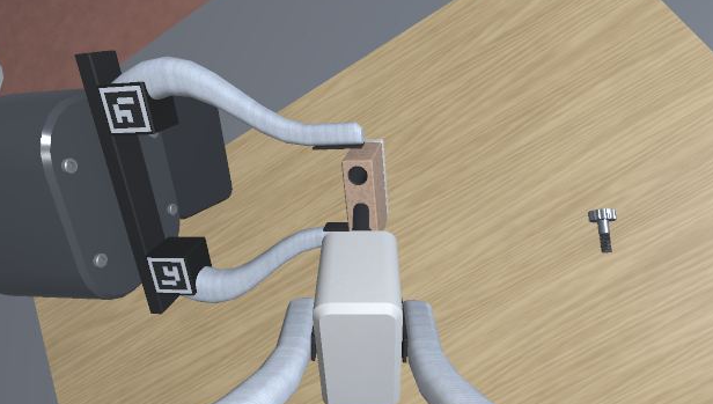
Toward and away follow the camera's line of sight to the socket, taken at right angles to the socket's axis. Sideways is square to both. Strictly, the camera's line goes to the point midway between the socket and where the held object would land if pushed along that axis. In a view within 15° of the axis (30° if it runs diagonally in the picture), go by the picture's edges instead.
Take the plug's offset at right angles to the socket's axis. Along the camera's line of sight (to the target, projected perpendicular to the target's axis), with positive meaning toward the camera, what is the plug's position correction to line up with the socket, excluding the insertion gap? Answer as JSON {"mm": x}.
{"mm": 5}
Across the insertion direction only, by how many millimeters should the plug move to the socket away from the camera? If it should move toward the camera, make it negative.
-5 mm
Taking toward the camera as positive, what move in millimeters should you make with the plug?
5 mm
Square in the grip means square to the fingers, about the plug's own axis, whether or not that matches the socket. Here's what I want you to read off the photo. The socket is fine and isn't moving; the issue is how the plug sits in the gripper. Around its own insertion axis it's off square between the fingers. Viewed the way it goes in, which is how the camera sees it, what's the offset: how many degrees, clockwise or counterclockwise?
2.4 degrees counterclockwise
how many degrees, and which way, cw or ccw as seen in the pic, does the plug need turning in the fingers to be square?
2.4° cw
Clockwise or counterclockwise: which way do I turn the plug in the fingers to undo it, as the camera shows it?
clockwise
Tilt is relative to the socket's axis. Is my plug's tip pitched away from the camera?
No.
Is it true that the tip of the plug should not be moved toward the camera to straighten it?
Yes
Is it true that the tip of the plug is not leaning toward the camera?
No
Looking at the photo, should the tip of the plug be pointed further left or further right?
It should be pointed further right.
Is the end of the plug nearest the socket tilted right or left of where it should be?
left
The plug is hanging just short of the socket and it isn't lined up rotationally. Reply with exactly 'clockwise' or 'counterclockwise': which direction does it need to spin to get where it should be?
counterclockwise
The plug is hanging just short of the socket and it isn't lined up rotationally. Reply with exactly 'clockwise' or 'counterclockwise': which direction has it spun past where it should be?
clockwise
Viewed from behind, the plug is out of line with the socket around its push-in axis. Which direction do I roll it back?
Counterclockwise
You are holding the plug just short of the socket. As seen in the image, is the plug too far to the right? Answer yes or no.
Yes
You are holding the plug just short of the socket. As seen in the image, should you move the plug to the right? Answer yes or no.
No
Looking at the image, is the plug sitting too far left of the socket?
No
